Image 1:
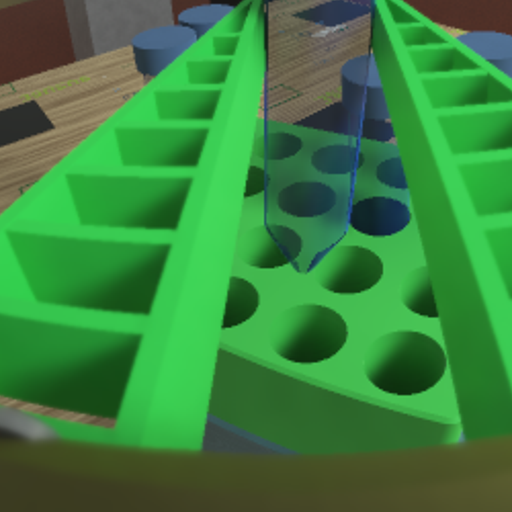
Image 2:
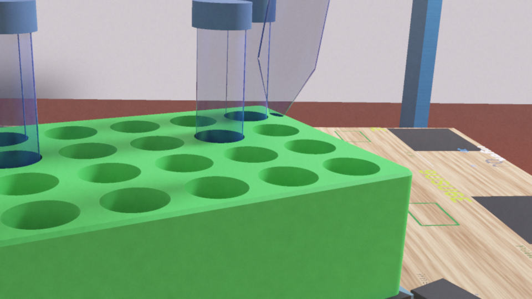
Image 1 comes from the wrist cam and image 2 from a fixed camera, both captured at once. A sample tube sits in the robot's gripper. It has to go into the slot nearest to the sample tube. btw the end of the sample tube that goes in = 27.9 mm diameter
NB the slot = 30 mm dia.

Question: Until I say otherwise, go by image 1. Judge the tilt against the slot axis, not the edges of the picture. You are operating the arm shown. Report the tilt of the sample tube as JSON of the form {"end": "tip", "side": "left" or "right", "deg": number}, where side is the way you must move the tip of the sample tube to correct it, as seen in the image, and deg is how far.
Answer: {"end": "tip", "side": "right", "deg": 5}

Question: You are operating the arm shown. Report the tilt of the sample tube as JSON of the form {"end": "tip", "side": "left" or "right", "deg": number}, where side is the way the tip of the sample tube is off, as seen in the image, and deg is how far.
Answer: {"end": "tip", "side": "left", "deg": 5}

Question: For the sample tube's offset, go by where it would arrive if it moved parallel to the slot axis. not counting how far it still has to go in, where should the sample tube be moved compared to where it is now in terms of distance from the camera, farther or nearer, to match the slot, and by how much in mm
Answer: nearer, 8.2 mm

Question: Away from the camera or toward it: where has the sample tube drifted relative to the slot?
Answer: Away from it

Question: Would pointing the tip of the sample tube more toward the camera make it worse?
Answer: No
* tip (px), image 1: (303, 266)
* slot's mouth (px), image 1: (307, 332)
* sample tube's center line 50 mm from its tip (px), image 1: (310, 163)
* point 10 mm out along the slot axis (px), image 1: (306, 316)
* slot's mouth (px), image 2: (288, 175)
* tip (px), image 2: (276, 114)
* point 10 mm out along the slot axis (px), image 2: (289, 156)
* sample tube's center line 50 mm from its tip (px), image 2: (297, 10)
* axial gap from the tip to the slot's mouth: 29.4 mm
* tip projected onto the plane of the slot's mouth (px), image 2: (273, 172)
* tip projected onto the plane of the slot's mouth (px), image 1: (306, 316)

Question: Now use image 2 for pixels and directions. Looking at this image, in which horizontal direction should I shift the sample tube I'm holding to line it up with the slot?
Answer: To the right.

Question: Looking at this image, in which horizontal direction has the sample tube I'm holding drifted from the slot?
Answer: To the left.
